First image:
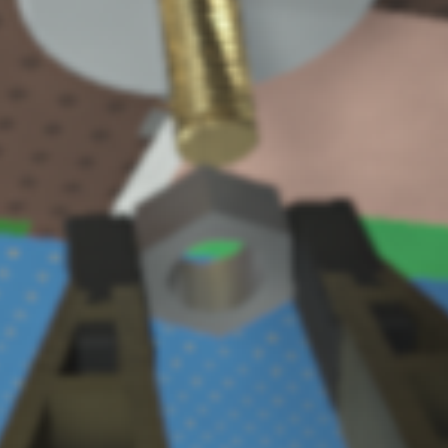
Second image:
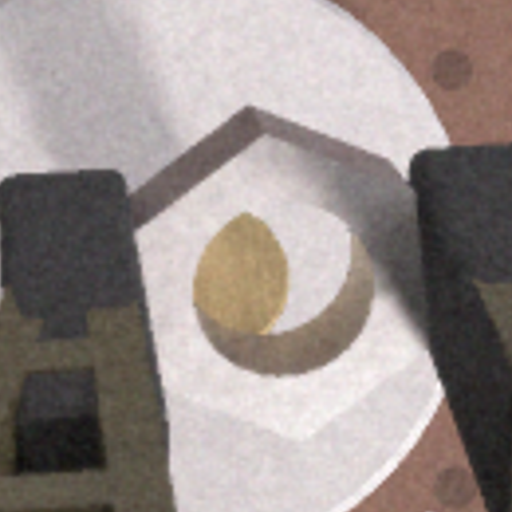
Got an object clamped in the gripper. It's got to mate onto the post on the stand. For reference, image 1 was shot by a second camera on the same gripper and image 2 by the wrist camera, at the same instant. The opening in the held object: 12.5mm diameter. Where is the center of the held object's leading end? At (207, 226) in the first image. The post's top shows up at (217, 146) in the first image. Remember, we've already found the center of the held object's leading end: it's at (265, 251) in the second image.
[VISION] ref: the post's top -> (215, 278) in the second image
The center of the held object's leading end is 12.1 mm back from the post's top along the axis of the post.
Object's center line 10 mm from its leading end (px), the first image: (216, 276)
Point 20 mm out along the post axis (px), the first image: (233, 273)
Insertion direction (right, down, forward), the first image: [-0.04, -0.87, 0.49]
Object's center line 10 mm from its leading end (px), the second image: (283, 289)
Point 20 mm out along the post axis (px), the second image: (242, 262)
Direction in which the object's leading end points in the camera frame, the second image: [-0.01, -0.27, 0.96]
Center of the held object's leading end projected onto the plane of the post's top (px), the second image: (247, 262)
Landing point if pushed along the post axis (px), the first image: (198, 151)
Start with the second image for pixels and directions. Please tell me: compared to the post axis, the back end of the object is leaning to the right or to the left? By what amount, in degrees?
1° right
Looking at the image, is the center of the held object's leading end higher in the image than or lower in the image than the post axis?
Higher
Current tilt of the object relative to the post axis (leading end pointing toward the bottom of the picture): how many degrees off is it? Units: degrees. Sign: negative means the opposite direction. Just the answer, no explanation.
-19
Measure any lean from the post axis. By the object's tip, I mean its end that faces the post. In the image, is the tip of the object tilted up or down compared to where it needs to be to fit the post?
up
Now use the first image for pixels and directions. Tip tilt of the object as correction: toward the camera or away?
As correction, the tip should be tilted 19° toward the camera.
